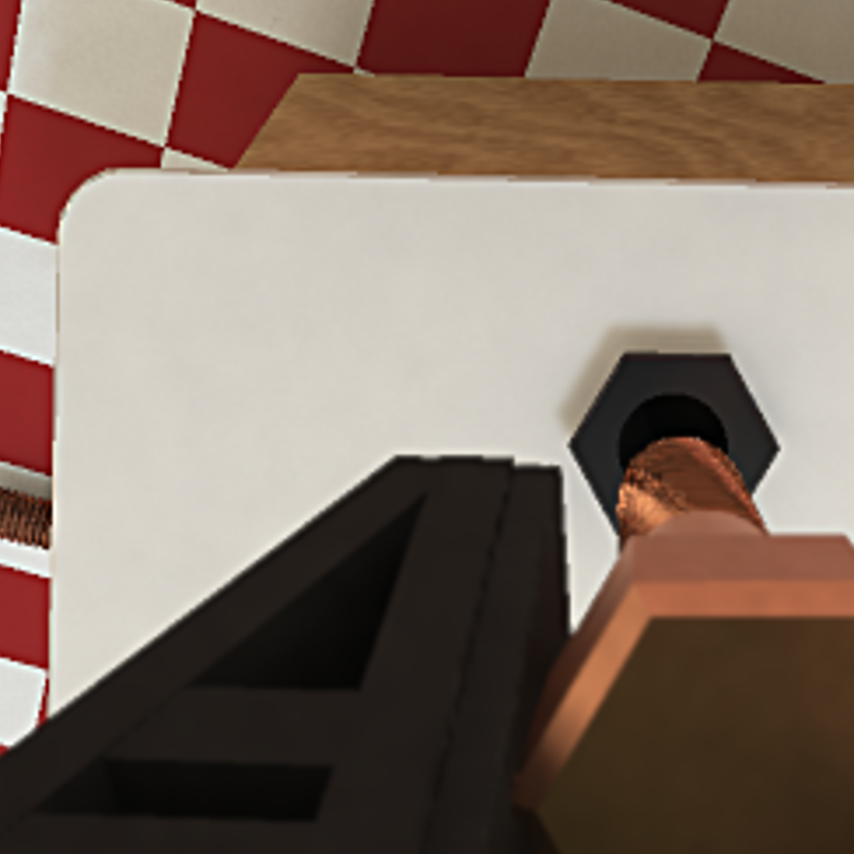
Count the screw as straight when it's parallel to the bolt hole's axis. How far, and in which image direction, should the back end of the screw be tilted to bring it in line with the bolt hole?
5° to the left
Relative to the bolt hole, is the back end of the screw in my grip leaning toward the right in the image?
Yes
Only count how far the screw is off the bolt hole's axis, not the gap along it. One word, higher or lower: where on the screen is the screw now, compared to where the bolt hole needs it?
higher
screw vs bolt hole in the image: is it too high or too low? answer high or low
high
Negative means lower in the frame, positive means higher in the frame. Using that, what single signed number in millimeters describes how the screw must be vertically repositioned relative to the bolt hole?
-1.2 mm
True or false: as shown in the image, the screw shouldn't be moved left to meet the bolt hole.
False
